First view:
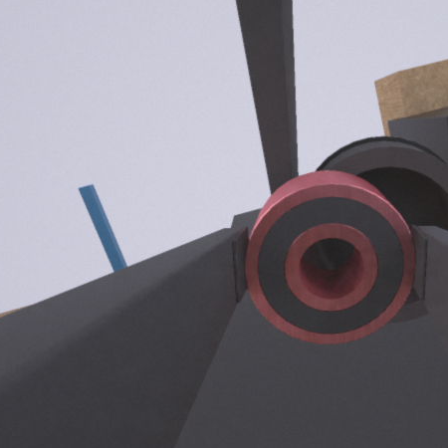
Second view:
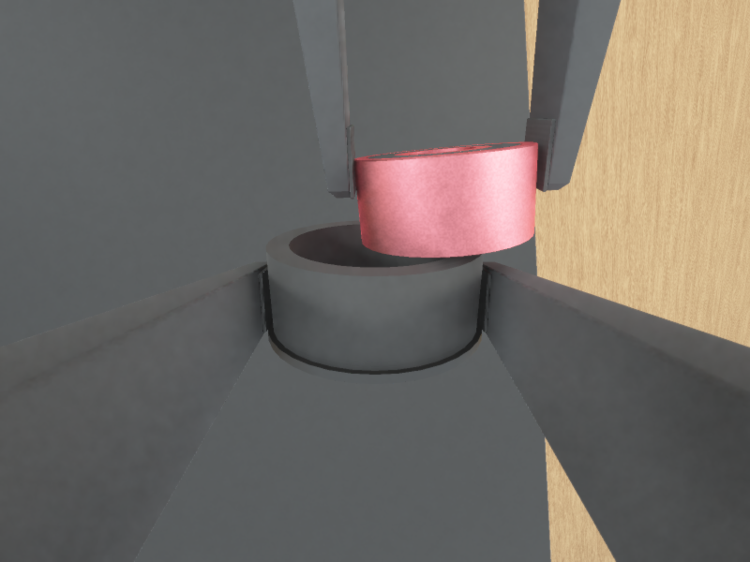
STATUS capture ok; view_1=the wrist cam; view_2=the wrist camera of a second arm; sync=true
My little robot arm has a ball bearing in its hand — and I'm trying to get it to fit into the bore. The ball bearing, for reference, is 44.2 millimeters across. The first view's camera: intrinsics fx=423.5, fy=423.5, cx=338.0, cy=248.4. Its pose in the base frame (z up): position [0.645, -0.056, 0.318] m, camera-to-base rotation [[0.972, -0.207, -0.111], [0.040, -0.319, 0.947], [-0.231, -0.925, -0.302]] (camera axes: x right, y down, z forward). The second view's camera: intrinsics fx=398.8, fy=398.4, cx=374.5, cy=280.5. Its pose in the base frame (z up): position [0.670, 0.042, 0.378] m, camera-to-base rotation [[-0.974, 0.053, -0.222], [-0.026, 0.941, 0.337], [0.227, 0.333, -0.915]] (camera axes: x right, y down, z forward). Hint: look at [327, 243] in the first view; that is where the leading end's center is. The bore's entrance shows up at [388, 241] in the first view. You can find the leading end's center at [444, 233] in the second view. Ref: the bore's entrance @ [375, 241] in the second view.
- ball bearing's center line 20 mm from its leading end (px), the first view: [331, 267]
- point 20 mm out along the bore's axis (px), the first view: [395, 263]
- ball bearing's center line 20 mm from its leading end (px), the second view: [441, 154]
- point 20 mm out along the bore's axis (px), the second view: [375, 163]
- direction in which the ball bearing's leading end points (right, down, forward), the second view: [0.09, 0.94, 0.33]
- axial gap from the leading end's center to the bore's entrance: 2.2 mm
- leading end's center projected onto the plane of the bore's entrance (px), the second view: [444, 241]
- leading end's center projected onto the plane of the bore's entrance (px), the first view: [327, 241]
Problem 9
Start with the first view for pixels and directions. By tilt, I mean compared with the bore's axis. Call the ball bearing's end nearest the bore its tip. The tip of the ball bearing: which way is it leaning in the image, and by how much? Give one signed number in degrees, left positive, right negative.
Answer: 5°
